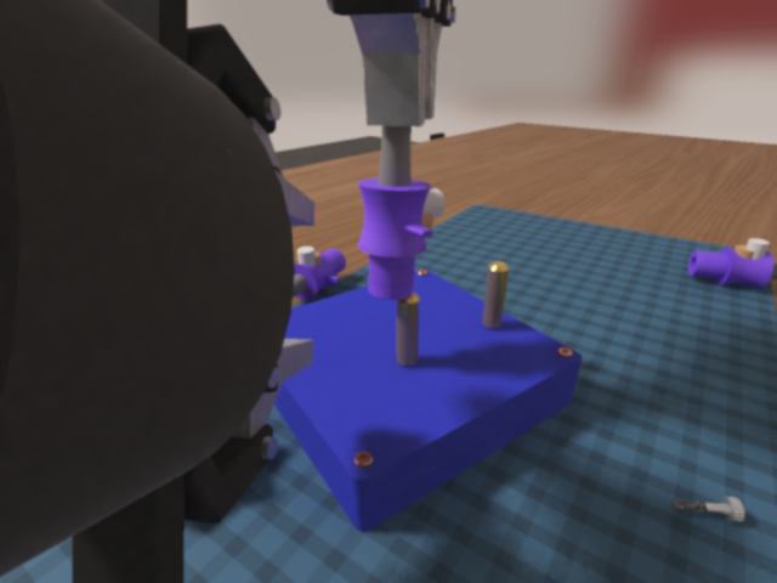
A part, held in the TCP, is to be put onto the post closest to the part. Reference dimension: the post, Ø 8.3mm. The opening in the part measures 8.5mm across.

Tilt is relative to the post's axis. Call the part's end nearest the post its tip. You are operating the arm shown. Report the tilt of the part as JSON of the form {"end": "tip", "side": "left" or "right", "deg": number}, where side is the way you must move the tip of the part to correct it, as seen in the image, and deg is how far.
{"end": "tip", "side": "right", "deg": 2}
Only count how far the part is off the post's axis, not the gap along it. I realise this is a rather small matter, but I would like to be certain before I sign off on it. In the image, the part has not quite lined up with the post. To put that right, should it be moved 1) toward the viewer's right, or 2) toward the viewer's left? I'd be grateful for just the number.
1
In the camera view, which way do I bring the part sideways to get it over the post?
To the right
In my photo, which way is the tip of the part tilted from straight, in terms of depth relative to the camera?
Toward the camera
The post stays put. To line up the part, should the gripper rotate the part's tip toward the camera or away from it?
Rotate the tip 5° away from the camera.
